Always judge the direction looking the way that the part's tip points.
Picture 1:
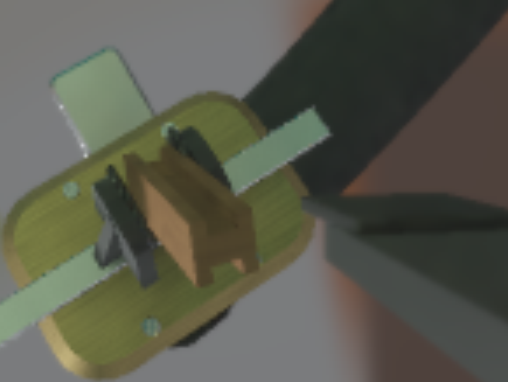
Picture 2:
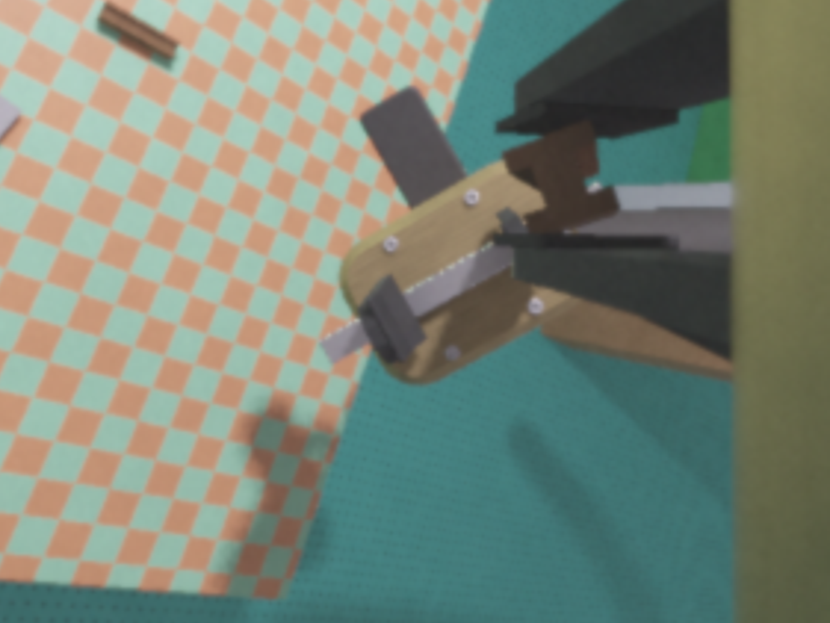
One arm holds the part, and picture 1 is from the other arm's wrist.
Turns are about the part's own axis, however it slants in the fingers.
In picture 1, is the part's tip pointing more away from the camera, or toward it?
toward
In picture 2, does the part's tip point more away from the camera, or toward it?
away
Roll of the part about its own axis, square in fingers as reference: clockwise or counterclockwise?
counterclockwise
